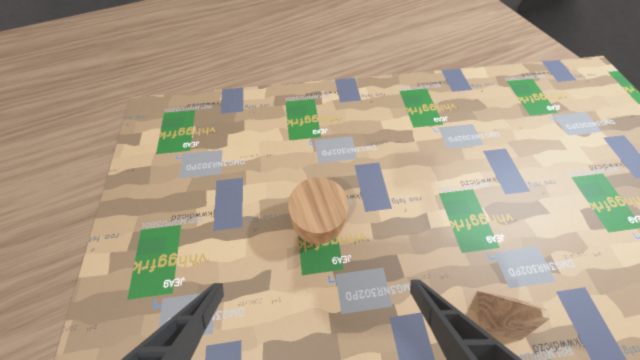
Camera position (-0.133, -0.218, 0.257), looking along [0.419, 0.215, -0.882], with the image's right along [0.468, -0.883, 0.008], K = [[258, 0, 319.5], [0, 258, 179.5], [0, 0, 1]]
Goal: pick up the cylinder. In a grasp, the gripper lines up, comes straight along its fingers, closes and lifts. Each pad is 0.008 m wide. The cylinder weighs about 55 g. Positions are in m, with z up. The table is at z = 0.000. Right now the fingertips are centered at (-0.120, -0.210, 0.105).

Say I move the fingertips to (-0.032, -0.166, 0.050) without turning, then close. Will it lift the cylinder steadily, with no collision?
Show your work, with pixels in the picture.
Open fingertips: (264, 178) and (375, 176)
Their height above the table: 0.050 m
Way in: clear.
Between the pads: nothing. They close 0.011 m short of it.
Answer: No.
